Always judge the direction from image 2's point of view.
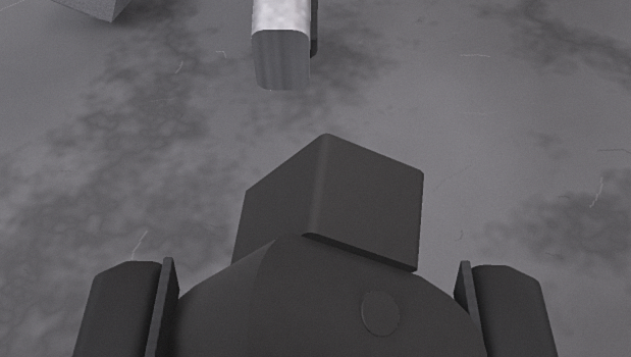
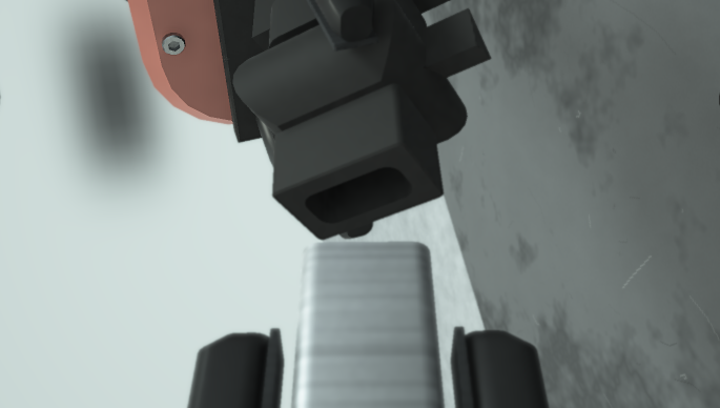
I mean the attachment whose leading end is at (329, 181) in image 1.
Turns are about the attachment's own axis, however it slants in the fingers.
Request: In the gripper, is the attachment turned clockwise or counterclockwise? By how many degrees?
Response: Counterclockwise, 29°
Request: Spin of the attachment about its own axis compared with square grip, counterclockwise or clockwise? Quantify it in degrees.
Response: Counterclockwise, 29°
